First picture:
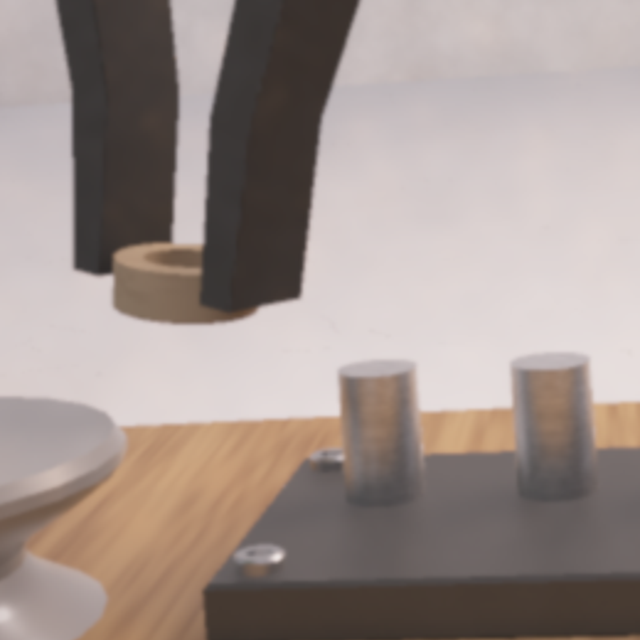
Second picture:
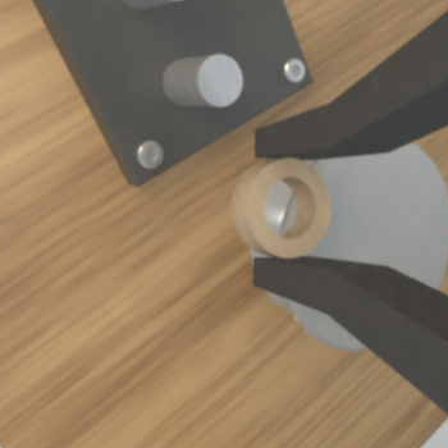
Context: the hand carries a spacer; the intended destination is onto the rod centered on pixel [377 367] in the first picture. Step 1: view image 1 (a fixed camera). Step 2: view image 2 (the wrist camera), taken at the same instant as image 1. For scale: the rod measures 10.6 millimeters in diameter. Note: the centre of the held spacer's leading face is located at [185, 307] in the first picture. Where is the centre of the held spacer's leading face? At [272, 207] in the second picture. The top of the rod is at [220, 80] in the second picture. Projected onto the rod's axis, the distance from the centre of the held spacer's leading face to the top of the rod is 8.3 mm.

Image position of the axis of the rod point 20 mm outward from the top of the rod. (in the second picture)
[274, 77]
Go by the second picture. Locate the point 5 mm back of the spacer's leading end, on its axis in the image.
[285, 207]
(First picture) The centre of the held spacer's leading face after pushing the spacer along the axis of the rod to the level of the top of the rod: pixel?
[190, 367]
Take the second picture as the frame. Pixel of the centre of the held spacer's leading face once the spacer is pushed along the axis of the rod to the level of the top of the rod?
[251, 202]
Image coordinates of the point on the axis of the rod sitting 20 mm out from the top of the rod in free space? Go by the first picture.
[366, 216]
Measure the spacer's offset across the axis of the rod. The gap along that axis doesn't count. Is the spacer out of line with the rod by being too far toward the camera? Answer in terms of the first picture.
No
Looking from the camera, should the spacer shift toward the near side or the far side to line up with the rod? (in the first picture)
Near side
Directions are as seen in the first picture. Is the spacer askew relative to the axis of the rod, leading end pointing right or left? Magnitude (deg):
left, 7 deg
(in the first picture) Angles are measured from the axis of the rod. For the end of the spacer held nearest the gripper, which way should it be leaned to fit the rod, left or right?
left
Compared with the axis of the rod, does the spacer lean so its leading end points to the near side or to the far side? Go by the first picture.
far side
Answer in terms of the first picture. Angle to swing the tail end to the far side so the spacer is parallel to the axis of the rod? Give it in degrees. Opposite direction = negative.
4
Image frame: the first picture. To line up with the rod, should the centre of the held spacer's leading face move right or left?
right
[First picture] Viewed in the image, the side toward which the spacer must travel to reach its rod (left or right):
Right
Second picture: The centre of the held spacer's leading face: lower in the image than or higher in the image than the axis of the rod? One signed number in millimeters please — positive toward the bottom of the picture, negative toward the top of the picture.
24.8
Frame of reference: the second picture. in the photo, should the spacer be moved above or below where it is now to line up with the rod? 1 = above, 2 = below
1
